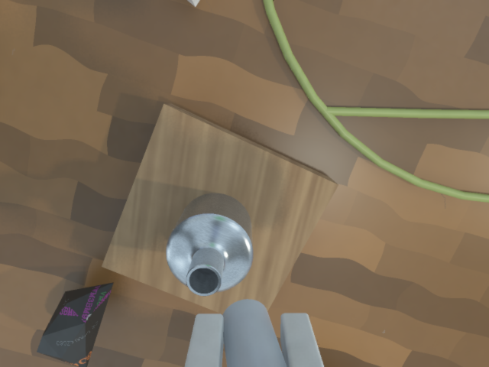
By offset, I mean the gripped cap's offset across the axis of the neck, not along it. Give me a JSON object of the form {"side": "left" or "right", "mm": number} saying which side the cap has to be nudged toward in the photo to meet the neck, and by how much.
{"side": "left", "mm": 16.1}
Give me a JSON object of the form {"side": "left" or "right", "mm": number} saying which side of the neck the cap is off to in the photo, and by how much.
{"side": "right", "mm": 16.1}
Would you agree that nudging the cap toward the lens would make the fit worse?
No
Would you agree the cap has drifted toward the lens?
No
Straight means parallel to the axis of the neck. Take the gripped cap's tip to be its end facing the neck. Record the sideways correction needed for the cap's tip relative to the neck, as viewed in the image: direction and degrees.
Right, 10°
